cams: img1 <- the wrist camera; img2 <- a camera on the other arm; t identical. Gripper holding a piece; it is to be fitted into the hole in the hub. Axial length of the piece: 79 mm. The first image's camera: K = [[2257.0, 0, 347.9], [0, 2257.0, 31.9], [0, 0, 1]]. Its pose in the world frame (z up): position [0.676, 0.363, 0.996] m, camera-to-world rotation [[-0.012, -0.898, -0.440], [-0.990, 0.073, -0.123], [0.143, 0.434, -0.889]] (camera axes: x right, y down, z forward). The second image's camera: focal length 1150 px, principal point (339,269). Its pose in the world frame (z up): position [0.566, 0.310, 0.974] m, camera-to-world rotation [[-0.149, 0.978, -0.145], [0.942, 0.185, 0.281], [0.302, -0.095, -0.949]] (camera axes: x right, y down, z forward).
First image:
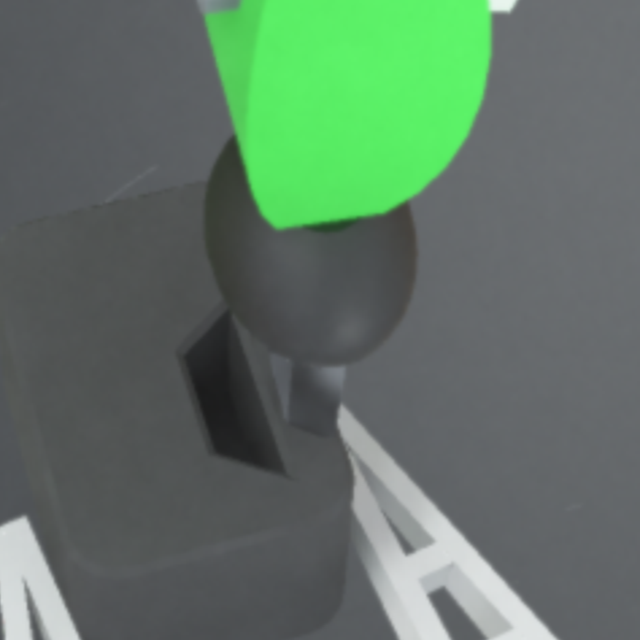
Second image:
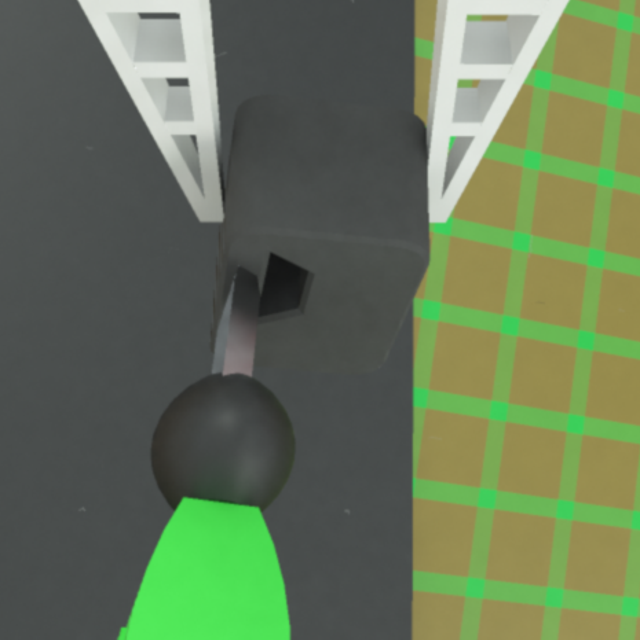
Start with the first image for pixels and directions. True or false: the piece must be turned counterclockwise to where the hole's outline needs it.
True

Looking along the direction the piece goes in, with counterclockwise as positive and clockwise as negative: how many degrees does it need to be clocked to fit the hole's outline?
4°
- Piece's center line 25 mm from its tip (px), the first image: (309,234)
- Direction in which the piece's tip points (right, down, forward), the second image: [0.06, -0.87, 0.50]

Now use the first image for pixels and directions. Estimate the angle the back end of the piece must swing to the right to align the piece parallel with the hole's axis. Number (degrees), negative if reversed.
-2
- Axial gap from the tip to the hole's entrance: 0.7 mm
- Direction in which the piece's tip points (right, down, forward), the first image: [-0.08, 0.67, 0.73]
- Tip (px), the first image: (293,389)
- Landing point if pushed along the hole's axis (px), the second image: (242,282)
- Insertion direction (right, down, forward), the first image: [-0.05, 0.65, 0.76]
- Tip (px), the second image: (242,286)

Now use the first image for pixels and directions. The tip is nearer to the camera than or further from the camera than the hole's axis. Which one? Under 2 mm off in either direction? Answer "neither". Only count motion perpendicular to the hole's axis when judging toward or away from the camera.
neither
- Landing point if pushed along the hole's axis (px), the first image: (292,393)
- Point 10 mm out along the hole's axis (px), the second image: (280,354)
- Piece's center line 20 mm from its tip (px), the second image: (227,415)
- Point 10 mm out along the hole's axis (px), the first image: (228,336)
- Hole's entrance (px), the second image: (283,292)

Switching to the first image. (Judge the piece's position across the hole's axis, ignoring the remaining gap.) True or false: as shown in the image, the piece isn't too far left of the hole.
True

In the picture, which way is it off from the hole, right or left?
right

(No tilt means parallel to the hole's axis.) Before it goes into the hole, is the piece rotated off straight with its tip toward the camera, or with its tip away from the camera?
It's rotated with its tip toward the camera.

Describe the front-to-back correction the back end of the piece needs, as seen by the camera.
Leaning toward the camera
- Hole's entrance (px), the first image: (228,391)

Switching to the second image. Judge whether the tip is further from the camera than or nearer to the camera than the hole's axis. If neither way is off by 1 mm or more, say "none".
Nearer
